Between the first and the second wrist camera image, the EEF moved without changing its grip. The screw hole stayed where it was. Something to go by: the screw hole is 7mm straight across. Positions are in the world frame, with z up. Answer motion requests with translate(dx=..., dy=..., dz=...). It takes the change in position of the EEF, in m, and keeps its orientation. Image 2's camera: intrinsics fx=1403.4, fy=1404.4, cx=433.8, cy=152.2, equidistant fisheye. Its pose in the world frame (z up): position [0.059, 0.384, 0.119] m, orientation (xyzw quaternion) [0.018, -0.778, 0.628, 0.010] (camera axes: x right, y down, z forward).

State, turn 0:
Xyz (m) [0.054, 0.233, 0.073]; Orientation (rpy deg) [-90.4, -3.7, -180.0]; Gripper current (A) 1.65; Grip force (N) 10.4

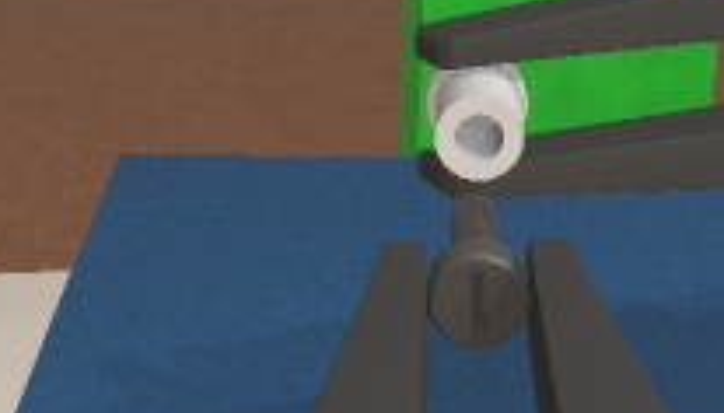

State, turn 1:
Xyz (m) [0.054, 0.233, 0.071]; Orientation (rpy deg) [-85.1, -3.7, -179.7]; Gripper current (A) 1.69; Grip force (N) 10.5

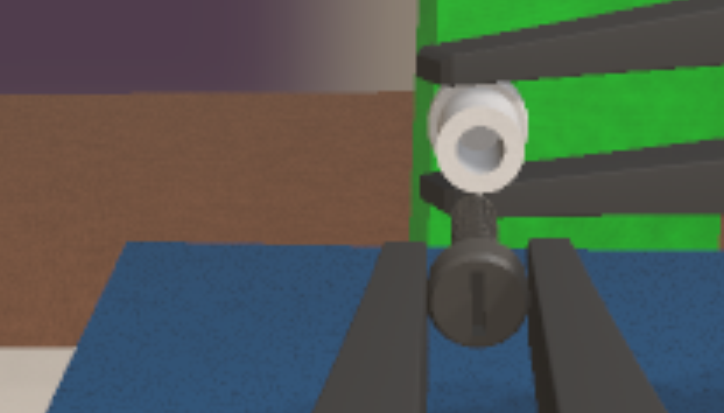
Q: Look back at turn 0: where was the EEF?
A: [0.054, 0.233, 0.073]

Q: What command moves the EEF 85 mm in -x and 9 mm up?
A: translate(dx=-0.085, dy=0.000, dz=0.009)

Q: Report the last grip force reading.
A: 10.5 N
